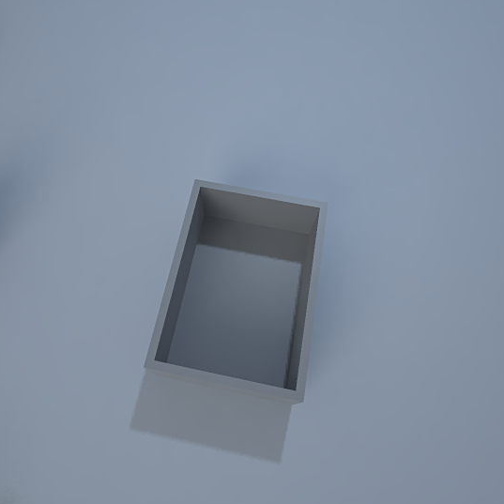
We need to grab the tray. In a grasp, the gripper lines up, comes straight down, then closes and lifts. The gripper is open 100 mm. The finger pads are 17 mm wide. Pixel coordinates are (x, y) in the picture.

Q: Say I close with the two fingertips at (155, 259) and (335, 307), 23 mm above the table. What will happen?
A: It's held firmly, and lifts cleanly.
